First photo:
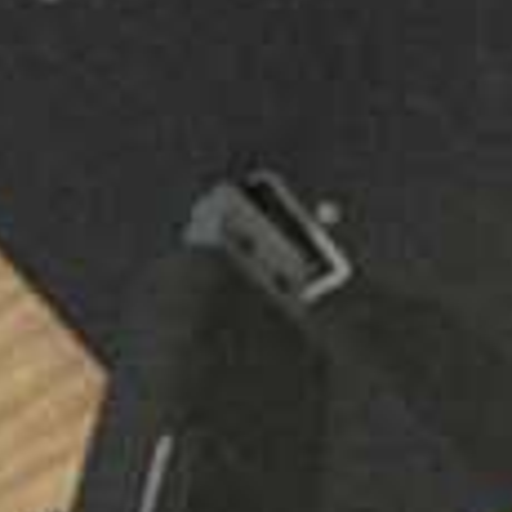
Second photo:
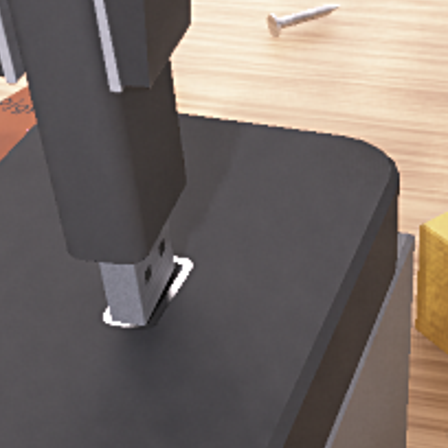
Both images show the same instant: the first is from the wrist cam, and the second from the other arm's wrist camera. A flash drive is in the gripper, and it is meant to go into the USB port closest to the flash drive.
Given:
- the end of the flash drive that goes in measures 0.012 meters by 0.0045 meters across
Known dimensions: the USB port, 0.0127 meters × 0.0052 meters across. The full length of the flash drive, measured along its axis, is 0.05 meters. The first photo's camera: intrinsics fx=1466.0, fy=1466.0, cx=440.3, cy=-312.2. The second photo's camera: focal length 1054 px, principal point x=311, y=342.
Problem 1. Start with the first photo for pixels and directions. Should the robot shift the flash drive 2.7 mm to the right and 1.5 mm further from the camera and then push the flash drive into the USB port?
No. Roll the flash drive 5° clockwise, as seen from its back end. Then make that move, and push it straight in.

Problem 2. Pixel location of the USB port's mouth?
x=281, y=236

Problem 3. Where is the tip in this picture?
x=252, y=233

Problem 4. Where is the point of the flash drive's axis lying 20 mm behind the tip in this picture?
x=222, y=399

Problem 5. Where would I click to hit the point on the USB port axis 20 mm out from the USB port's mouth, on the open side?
x=256, y=399

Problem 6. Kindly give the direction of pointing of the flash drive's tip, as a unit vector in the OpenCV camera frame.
[0.00, -0.32, 0.95]

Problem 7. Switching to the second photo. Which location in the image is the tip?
x=144, y=294

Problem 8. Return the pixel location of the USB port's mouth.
x=148, y=290

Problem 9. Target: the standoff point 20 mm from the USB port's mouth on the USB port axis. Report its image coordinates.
x=125, y=160

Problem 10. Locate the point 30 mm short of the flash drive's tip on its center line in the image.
x=105, y=81

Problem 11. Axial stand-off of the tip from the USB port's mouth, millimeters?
2.0 mm

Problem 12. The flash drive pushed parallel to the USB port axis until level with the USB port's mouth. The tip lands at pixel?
x=146, y=306

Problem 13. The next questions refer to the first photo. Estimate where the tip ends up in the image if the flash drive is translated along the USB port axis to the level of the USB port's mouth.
x=255, y=219

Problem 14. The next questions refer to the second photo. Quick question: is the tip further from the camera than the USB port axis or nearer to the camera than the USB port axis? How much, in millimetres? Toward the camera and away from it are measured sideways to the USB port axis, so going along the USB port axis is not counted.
nearer, 3.0 mm

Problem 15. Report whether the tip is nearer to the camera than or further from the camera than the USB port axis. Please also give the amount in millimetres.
nearer, 3.0 mm

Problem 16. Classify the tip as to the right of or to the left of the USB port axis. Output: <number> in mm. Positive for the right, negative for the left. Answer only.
-0.7
